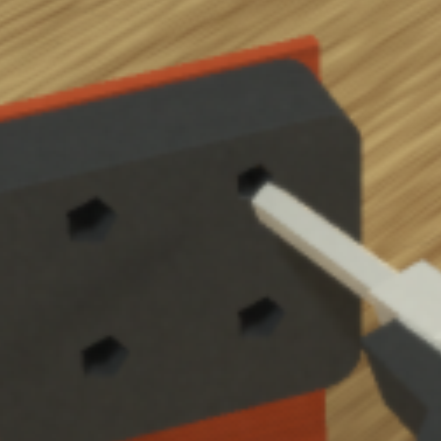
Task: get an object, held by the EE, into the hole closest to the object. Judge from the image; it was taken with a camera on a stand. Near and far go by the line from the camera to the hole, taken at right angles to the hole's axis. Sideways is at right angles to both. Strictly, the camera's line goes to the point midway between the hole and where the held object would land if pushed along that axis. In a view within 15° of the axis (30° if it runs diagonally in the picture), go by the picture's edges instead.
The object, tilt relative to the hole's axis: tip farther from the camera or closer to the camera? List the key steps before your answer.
Tip at (269, 202)
50 mm back along its center line: (389, 290)
If it were straight, that would be at (368, 344)
The difference has a component of 27.9 px closer to the camera
At about 4.22 px/mm, that's 27.9 / 4.22 = 6.6 mm
Its back end leans asin(6.6 / 50) = 8° that way, so its tip points farther from the camera
Final answer: Farther
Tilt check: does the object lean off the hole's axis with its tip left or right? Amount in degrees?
Left, 10°
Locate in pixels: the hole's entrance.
(254, 182)
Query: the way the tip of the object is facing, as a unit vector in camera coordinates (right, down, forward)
[-0.35, -0.41, 0.84]
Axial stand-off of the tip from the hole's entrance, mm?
9.0 mm
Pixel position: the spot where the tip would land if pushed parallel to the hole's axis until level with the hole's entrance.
(253, 179)
